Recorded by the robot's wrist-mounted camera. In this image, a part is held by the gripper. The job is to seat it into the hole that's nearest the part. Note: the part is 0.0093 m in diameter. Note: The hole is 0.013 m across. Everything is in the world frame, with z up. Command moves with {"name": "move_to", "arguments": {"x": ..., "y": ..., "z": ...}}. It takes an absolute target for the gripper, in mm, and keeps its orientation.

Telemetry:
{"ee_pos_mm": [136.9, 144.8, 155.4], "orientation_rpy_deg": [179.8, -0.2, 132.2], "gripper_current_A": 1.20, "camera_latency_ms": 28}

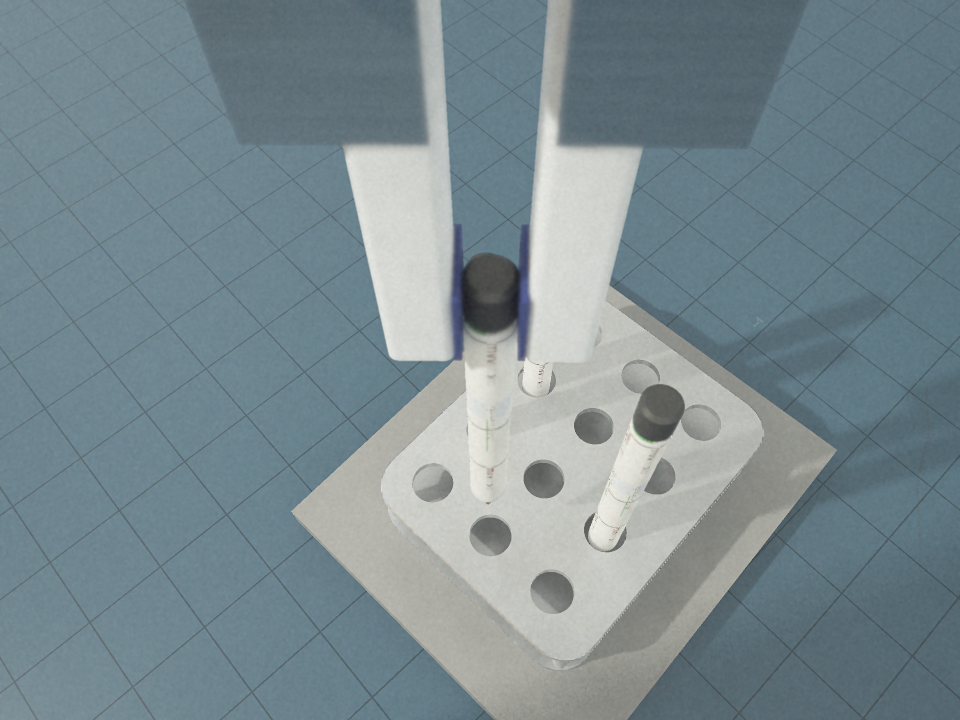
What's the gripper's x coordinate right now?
136.9 mm

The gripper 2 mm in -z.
{"name": "move_to", "arguments": {"x": 136.9, "y": 144.8, "z": 153.4}}
